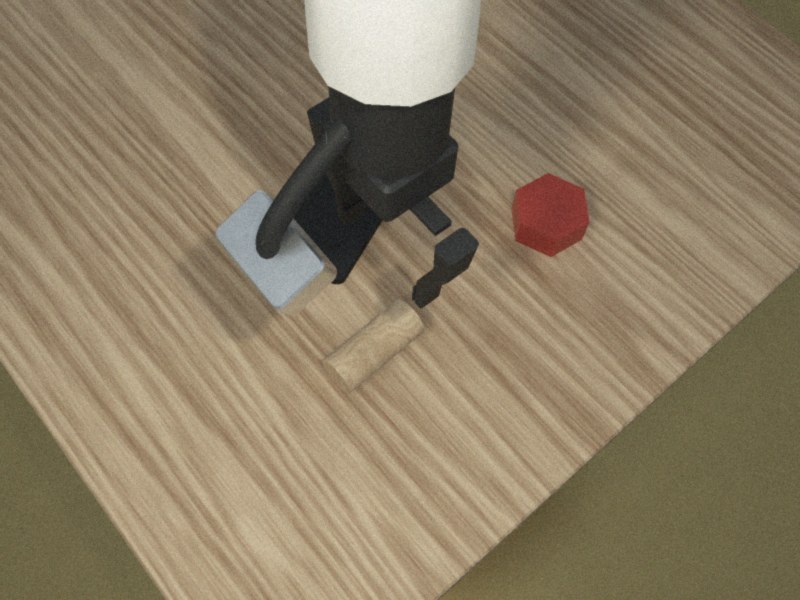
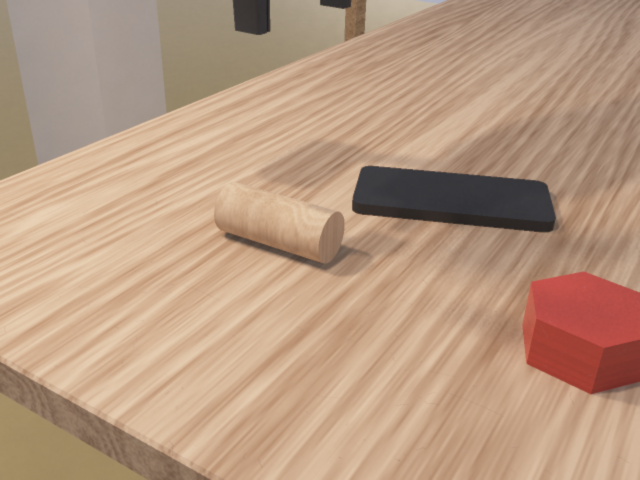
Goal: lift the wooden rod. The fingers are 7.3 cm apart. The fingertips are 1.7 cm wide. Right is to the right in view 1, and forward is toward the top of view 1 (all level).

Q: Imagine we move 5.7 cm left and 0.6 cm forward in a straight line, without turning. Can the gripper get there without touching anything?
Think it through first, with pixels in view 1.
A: Path of the gripper's tip: (387, 255) to (306, 247)
Height above the table: 15.5 cm to 15.5 cm
Nothing is in the way.
Answer: Yes.
